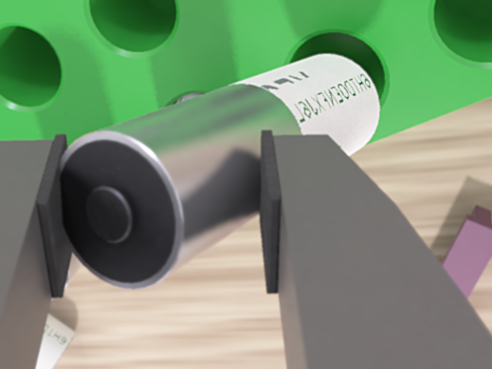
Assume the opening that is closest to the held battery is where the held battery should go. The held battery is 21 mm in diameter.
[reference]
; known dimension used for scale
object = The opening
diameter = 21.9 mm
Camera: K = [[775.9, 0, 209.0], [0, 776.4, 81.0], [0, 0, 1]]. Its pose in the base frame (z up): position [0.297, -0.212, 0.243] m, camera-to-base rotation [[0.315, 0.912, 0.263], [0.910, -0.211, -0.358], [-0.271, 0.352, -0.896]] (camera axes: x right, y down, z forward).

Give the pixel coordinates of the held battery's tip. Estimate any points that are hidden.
(330, 105)
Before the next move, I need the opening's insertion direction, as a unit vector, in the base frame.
[0.00, 0.00, -1.00]
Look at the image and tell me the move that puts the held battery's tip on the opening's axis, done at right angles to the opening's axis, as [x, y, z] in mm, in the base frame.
[0.8, -1.5, 0.0]
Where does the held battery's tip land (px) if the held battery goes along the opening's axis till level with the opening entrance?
(340, 75)
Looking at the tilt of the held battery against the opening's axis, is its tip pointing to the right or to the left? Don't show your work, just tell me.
Right
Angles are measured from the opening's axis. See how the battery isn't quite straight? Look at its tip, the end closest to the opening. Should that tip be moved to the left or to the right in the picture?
Left
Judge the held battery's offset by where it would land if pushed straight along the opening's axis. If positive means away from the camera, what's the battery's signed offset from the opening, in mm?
-1.5 mm
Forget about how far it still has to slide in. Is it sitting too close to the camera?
Yes
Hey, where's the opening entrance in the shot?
(334, 80)
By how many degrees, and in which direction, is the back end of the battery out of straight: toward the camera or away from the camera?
4°, toward the camera
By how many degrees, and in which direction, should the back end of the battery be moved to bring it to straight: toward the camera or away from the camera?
4°, away from the camera
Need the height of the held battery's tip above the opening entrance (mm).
17.2
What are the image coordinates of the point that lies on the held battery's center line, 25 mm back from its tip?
(274, 132)
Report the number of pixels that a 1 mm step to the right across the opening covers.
4.5
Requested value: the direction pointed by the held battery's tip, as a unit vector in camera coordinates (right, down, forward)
[0.52, -0.17, 0.84]
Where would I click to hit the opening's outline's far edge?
(320, 122)
